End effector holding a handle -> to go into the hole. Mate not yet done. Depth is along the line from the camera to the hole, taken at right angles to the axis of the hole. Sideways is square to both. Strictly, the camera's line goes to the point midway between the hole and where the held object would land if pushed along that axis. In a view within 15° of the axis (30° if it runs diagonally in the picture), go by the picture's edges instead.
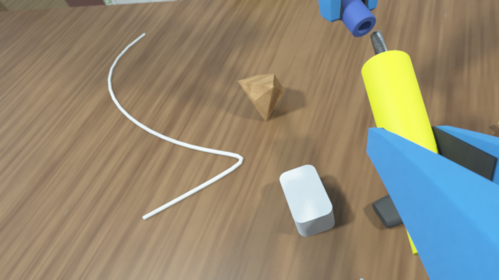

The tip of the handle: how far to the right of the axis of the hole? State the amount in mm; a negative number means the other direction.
2
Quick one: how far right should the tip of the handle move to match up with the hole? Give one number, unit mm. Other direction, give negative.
-2
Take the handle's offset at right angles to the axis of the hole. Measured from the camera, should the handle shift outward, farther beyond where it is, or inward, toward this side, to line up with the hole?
Inward
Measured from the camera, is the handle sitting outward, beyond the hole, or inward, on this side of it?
Outward
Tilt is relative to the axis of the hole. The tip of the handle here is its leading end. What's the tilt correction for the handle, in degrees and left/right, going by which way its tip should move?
15° left
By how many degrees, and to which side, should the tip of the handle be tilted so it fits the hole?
15° to the left
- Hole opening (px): (364, 27)
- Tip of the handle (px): (375, 34)
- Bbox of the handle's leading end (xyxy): [370, 30, 381, 38]
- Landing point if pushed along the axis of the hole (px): (374, 33)
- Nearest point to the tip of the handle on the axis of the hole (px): (365, 28)
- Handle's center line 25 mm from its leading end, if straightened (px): (403, 67)
